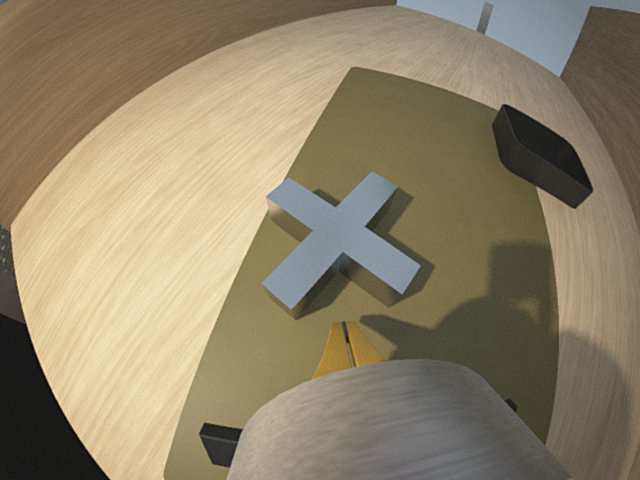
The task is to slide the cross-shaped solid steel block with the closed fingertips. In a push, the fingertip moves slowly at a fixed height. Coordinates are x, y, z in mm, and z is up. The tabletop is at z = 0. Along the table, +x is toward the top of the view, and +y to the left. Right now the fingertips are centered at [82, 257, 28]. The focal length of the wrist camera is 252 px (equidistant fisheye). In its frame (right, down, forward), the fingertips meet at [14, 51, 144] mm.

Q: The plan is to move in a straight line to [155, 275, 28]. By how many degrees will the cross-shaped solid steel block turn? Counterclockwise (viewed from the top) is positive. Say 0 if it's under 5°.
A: -33

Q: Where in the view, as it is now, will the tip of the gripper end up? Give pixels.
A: [314, 220]

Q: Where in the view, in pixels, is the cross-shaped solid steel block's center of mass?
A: [337, 240]

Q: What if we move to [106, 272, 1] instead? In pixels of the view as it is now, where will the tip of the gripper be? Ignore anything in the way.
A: [317, 299]

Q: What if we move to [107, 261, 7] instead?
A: [333, 295]

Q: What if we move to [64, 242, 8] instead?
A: [363, 355]

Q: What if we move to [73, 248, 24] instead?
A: [357, 340]

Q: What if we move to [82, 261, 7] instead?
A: [334, 330]

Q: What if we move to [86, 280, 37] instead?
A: [305, 314]
